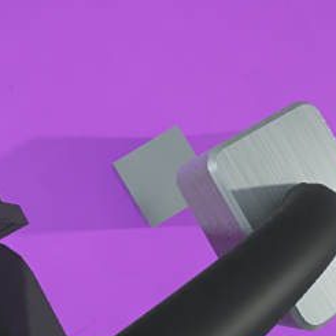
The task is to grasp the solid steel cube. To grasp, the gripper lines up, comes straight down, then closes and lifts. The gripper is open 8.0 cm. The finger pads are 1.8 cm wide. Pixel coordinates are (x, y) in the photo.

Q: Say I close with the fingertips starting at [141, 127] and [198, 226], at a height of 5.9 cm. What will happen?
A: The fingers miss it, and close on air.
